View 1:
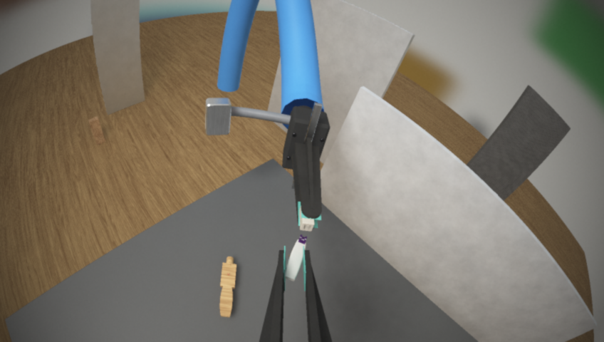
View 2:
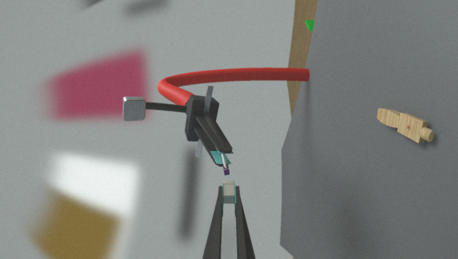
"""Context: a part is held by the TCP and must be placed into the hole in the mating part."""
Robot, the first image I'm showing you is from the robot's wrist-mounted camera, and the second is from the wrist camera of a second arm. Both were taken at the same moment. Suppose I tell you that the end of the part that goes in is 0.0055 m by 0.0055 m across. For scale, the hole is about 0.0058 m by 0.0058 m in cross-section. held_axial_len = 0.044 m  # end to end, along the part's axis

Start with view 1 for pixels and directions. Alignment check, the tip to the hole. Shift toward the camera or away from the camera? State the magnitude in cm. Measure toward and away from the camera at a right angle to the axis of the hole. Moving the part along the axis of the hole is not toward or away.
Away, 0.31 cm
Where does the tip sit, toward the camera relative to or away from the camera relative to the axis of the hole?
Toward
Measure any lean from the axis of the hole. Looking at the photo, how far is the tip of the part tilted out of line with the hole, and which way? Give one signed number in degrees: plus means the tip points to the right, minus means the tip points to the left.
13°
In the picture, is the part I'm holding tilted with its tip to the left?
No
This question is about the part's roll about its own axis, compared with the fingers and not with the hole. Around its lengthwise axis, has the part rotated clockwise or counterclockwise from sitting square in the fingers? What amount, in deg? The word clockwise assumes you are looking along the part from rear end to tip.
Can't tell exactly from this view: probably between 43° clockwise and 0°. A closer look or another angle would help.
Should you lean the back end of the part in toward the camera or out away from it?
away
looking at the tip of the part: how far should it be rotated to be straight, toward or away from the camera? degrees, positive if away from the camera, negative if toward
-14°
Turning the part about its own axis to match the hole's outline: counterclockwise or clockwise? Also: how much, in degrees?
Can't tell exactly from this view: somewhere between 32° clockwise and 11° counterclockwise. I'd look again from closer, or from another side.
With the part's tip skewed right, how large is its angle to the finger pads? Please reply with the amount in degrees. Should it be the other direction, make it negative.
14
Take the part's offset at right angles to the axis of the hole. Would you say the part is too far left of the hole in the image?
Yes
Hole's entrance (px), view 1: (307, 227)
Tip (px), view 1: (302, 237)
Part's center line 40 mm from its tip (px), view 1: (290, 274)
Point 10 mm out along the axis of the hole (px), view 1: (307, 236)
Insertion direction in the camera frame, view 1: [-0.03, -0.63, 0.78]
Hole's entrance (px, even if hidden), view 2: (229, 184)
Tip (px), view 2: (227, 173)
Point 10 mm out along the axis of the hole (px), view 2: (229, 178)
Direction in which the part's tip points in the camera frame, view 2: [0.17, 0.58, -0.79]
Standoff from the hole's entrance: 1.30 cm
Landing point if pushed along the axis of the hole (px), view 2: (226, 180)
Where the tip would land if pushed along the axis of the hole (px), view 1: (302, 225)
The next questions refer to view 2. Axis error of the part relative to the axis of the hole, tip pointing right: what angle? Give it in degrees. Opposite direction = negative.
10
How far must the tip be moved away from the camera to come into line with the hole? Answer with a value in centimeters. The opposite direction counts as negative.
0.45
